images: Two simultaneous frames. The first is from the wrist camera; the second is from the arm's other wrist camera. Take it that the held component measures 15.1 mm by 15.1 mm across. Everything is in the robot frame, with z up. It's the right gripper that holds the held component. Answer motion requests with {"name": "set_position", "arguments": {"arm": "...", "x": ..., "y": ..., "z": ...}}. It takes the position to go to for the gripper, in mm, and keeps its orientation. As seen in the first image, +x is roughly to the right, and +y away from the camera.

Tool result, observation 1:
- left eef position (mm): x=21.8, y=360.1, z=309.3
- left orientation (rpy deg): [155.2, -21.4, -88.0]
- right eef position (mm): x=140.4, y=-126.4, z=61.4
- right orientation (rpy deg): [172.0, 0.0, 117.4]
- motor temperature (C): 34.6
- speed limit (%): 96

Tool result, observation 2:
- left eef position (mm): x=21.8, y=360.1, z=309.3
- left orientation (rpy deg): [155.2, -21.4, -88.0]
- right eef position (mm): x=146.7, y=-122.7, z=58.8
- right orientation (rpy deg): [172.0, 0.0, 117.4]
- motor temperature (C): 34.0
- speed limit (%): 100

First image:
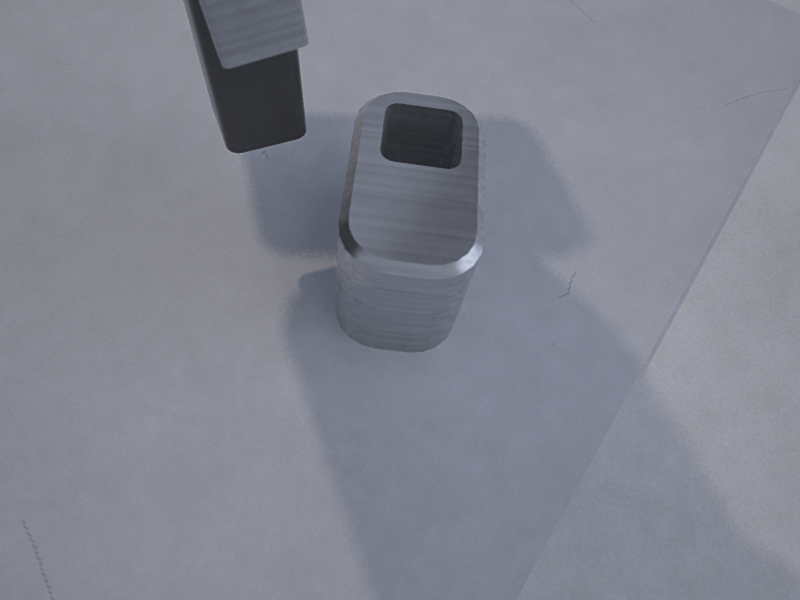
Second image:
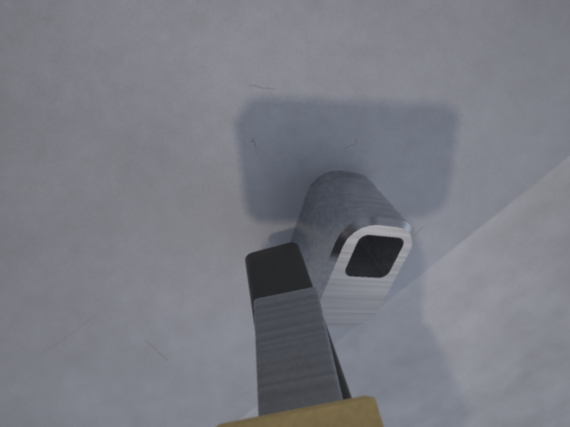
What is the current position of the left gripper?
x=21.8, y=360.1, z=309.3

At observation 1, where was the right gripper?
x=140.4, y=-126.4, z=61.4
